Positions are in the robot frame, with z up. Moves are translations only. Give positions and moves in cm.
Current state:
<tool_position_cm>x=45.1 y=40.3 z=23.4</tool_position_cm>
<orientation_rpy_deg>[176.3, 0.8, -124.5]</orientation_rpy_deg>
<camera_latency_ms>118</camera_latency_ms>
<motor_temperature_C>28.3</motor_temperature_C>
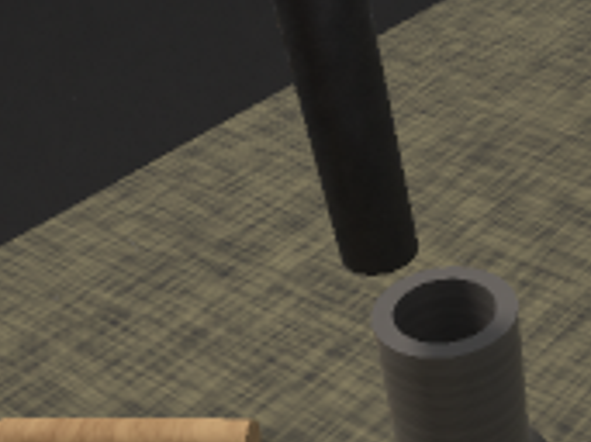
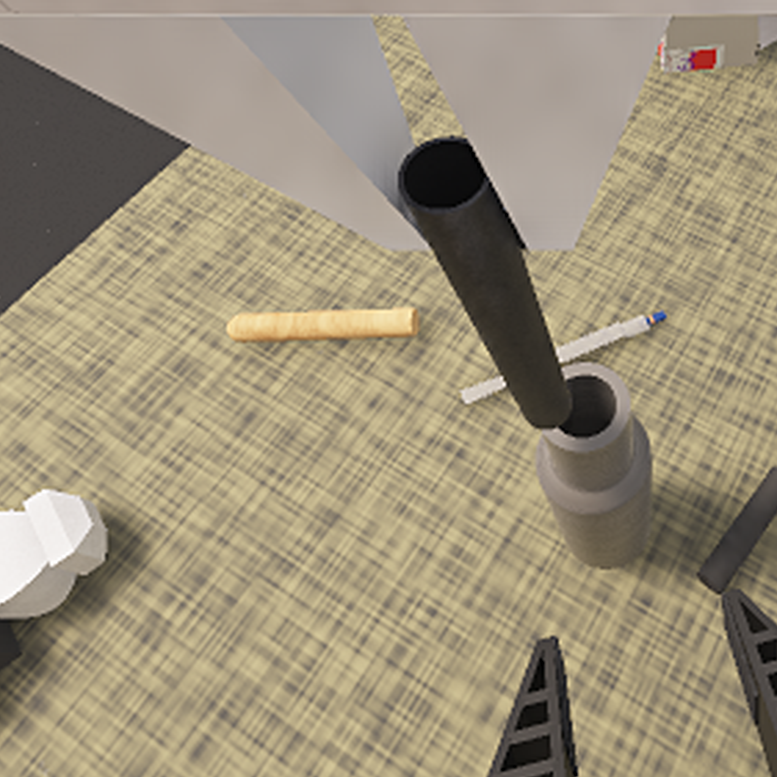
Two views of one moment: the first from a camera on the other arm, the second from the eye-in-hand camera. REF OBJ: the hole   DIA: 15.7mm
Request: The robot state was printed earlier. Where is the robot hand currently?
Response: x=45.1 y=40.3 z=23.4
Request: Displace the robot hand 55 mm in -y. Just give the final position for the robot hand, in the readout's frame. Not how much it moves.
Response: x=45.1 y=34.8 z=23.4
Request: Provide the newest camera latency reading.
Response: 118 ms
